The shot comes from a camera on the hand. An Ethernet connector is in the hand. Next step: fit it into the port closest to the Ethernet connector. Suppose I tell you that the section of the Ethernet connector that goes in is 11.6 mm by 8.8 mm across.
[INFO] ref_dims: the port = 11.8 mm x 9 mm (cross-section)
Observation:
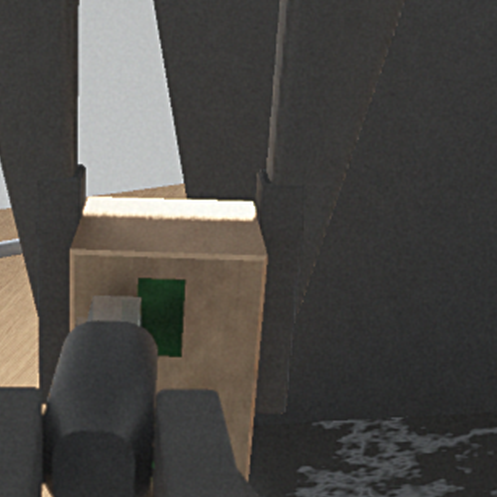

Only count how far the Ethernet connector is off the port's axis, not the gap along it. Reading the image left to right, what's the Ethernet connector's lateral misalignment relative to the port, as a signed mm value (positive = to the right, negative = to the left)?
-5.9 mm
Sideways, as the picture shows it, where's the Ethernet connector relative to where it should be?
Too far left
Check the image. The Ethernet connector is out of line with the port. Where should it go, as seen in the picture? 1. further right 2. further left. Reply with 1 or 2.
1
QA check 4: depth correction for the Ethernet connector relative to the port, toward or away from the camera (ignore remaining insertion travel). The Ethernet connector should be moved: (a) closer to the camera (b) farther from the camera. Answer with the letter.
a
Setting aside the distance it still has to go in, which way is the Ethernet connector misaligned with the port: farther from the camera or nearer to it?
Farther
